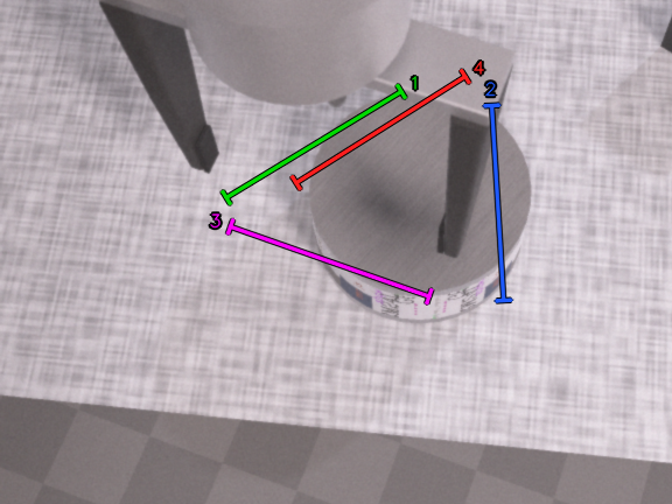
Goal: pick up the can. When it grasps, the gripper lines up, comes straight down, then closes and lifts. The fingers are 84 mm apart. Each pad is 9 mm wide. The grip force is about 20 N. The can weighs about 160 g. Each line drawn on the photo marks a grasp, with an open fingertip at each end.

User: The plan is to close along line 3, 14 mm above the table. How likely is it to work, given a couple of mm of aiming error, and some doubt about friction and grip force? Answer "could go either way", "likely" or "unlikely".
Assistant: unlikely
